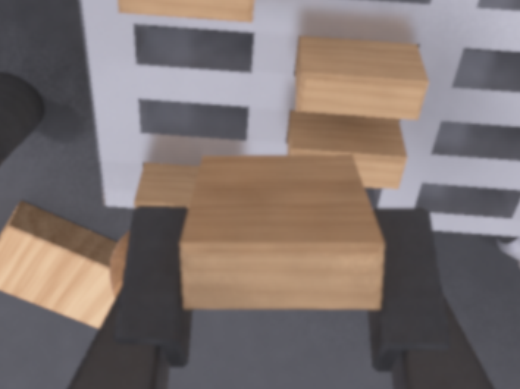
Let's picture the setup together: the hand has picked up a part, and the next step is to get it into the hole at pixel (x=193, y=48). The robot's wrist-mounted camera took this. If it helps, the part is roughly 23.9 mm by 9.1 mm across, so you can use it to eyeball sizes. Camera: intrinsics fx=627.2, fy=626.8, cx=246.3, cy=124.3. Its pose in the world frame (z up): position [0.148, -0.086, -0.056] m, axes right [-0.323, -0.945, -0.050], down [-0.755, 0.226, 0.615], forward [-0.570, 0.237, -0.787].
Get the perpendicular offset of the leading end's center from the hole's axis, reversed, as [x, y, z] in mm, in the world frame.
[8.0, 16.1, 0.0]

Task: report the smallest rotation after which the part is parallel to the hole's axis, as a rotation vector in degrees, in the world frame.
[-7, -18, 0]

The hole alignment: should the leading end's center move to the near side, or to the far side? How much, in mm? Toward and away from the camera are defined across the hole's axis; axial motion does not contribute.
0.3 mm to the near side

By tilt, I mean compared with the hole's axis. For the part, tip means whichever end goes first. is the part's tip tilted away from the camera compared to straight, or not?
yes

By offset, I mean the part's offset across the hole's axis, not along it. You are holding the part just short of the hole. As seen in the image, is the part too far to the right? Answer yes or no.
Yes

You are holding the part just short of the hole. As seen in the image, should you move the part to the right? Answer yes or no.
No

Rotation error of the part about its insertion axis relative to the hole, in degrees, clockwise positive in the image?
-5

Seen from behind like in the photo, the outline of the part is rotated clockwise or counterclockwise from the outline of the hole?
counterclockwise

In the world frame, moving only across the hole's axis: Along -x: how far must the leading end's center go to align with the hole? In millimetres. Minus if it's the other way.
-8.0

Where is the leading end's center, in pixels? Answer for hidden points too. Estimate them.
[277, 178]

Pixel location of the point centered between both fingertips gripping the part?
[279, 224]

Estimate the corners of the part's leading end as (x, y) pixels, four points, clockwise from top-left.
[208, 158], [345, 157], [344, 199], [210, 199]

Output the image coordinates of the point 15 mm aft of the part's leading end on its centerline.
[279, 222]

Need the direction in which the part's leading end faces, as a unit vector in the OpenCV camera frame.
[0.03, -0.32, 0.95]

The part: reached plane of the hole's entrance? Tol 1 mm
No

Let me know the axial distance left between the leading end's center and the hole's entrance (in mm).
36.1

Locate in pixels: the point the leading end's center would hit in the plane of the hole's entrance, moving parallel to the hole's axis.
[279, 60]
